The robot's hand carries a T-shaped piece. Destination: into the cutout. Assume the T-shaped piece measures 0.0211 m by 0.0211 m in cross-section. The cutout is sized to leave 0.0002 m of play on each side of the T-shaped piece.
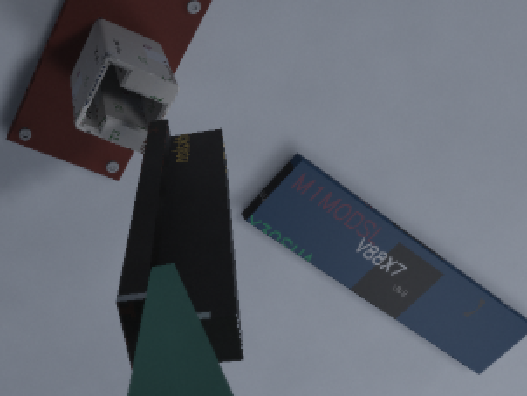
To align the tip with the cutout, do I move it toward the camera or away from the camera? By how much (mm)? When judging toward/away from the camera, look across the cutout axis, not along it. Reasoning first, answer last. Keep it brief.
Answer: Tip at [189, 148], cutout at [126, 107]
Gap along the axis ≈ 14.0 mm
Pushed straight in, it lands at [182, 130]
Its miss has a component of 39.7 px away from the camera
Scale that way ≈ 2.86 px/mm
Offset = 39.7 / 2.86 = 13.9 mm
Final answer: toward, 13.9 mm
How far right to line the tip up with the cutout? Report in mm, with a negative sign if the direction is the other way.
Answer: -14.4
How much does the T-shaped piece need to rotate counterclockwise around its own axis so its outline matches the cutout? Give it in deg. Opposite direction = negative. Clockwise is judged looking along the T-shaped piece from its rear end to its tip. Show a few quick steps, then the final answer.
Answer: Across its tip, its midline runs from [155, 153] to [224, 143]
Matched to the cutout, that would run from [158, 134] to [220, 163]
So it's rolled about 36° counterclockwise
Final answer: -36
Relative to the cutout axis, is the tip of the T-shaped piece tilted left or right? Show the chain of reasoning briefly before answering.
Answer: Tip at [189, 148]
50 mm back along its center line: [187, 220]
If it were straight, that would be at [223, 235]
The difference has a component of 30.7 px left
At about 4.07 px/mm, that's 30.7 / 4.07 = 7.5 mm
Its rear end leans asin(7.5 / 50) = 9° that way, so its tip points right
Final answer: right
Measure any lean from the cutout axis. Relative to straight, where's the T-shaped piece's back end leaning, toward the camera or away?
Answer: It's leaning toward the camera.
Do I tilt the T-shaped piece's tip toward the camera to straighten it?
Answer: Yes.
